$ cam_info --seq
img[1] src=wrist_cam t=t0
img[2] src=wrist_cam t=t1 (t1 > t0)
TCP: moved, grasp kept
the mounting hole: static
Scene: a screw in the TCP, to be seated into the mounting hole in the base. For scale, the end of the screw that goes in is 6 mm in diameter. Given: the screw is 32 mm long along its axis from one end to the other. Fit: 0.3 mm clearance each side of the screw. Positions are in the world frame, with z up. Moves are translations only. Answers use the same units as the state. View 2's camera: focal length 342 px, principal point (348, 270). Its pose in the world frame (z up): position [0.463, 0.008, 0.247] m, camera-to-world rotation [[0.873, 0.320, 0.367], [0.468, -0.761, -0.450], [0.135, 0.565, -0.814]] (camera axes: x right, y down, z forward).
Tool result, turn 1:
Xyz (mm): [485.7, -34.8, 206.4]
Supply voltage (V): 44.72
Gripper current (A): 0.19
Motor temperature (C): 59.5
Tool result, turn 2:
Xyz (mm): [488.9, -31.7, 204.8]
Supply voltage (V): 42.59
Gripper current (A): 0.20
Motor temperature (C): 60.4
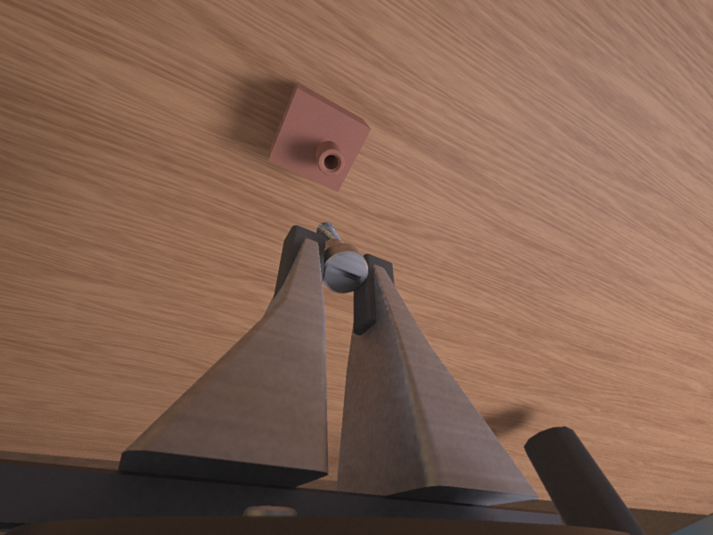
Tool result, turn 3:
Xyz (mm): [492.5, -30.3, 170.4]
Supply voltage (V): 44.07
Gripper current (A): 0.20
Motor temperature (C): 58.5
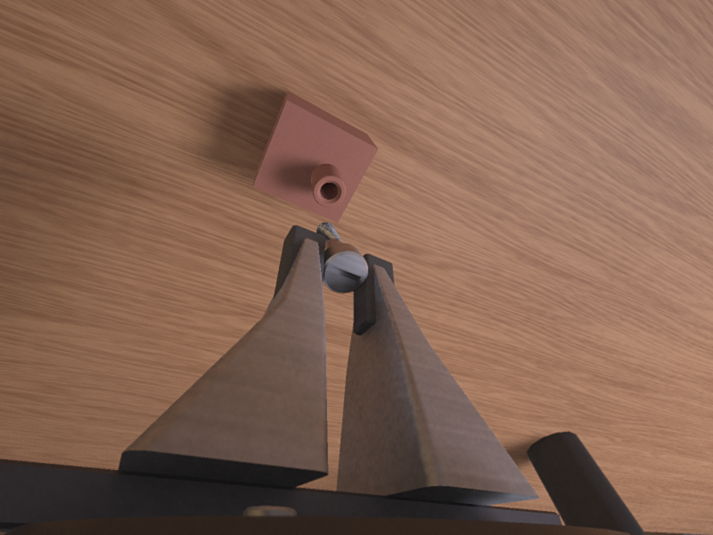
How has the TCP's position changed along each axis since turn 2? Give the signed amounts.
[3.6, 1.4, -34.4]

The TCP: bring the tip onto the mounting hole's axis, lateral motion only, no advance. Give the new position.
[492.5, -23.8, 170.4]
